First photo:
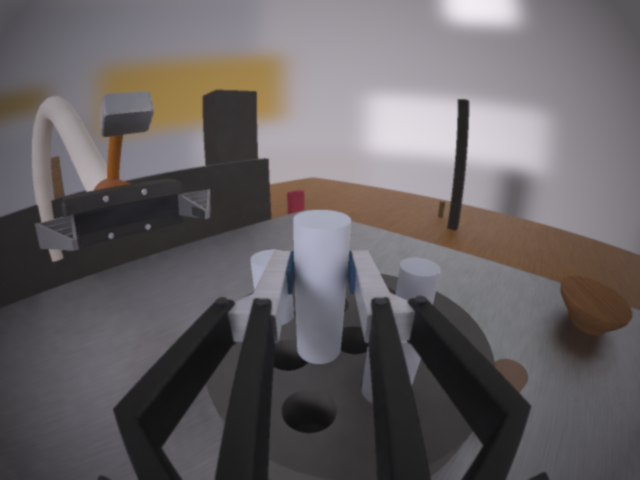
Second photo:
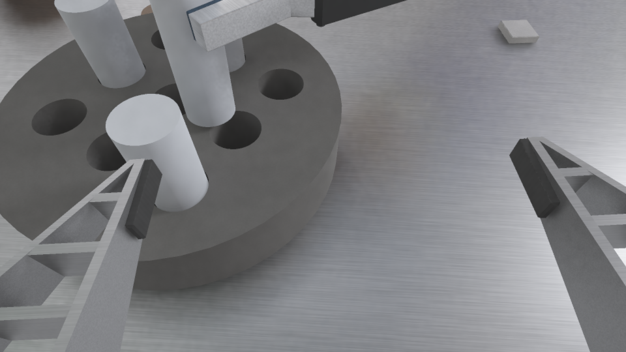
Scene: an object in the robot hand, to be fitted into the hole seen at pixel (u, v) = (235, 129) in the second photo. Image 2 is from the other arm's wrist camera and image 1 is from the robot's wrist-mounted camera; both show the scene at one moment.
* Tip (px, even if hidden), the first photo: (318, 348)
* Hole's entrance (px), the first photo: (288, 354)
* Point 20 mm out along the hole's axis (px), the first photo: (286, 330)
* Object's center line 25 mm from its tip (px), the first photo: (319, 319)
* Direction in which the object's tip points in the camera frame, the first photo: [-0.02, 0.91, 0.41]
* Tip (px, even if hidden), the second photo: (211, 111)
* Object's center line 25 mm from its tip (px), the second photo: (202, 75)
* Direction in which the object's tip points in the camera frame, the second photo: [-0.04, 0.61, 0.79]
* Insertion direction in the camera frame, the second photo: [-0.02, 0.57, 0.82]
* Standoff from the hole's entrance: 1.7 mm
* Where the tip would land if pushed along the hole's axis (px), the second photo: (212, 113)
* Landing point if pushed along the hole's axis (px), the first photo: (318, 350)
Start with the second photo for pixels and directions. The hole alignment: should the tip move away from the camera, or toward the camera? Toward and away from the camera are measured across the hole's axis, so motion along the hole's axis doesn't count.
Toward
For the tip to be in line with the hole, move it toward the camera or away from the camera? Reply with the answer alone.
Toward
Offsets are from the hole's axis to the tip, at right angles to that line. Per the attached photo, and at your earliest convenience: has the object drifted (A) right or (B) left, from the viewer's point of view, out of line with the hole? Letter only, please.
B
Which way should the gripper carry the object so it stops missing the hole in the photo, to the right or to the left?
It should carry it to the right.
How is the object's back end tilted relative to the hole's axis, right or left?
Right
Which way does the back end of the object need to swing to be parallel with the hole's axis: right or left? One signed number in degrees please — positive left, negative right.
2
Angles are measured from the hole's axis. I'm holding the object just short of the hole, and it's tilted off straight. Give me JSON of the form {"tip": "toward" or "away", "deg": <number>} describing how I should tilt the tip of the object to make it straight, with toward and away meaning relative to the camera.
{"tip": "away", "deg": 2}
